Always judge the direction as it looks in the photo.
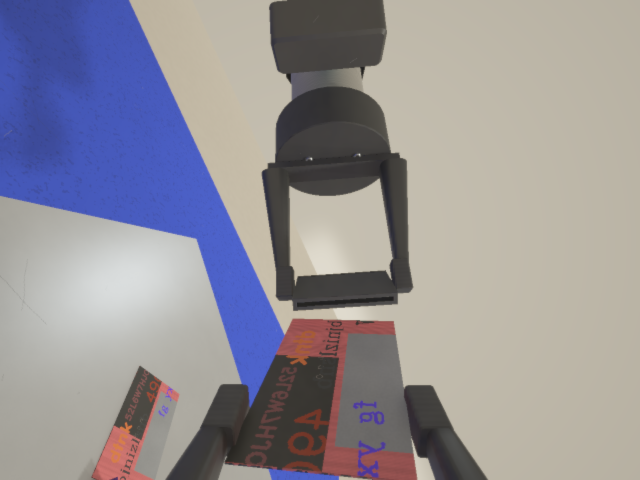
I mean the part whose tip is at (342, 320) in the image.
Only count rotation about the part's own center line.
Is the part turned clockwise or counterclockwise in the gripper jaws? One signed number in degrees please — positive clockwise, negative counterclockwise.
-2

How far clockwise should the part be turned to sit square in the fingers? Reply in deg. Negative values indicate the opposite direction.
2
